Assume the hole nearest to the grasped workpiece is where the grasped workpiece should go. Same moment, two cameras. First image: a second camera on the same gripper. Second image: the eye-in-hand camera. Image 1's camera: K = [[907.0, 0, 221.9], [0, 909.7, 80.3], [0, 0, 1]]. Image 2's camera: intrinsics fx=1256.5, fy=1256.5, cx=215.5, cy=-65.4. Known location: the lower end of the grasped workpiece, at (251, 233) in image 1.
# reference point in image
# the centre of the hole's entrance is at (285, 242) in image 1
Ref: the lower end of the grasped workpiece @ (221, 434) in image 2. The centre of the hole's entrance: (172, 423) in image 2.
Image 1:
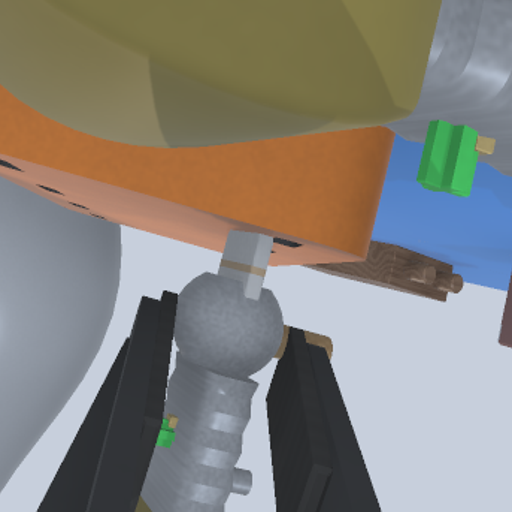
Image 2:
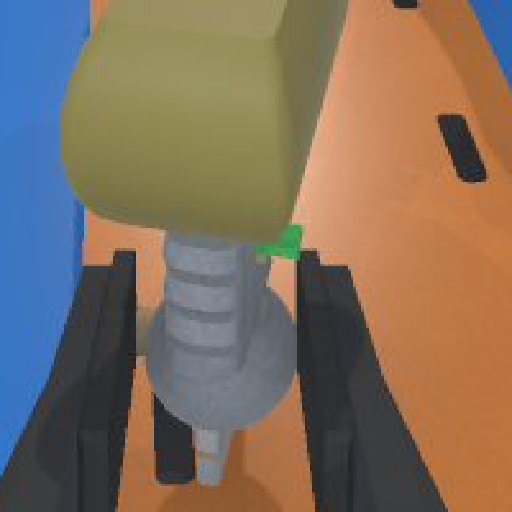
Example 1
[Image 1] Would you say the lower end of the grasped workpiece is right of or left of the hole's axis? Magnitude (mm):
left, 4.3 mm
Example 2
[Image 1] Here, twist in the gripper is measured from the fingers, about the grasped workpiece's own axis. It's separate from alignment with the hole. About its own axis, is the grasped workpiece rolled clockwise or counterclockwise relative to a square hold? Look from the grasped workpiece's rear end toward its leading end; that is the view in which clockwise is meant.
clockwise
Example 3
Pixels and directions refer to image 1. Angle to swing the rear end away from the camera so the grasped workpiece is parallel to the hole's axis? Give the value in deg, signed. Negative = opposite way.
0
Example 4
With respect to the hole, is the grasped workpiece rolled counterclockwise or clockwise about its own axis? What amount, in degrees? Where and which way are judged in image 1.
clockwise, 17°
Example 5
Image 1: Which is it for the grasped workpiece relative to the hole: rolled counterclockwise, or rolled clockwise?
clockwise
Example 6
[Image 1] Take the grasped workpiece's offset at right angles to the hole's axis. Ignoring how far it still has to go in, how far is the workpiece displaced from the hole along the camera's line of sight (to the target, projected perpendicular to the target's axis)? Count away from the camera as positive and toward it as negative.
-2.0 mm
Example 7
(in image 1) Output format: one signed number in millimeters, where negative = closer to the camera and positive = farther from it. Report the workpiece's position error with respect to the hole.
-2.0
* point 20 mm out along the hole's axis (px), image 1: (242, 408)
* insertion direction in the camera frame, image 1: [0.27, -0.94, 0.20]
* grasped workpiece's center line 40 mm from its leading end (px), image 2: (220, 71)
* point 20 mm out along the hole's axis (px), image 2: (167, 259)
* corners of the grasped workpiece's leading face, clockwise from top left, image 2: (225, 386), (244, 389), (218, 487), (197, 483)
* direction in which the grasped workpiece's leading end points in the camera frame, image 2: [0.01, 0.88, 0.48]
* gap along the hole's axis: 0.2 mm
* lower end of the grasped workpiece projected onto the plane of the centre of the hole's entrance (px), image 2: (221, 435)
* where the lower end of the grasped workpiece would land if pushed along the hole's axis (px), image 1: (251, 232)
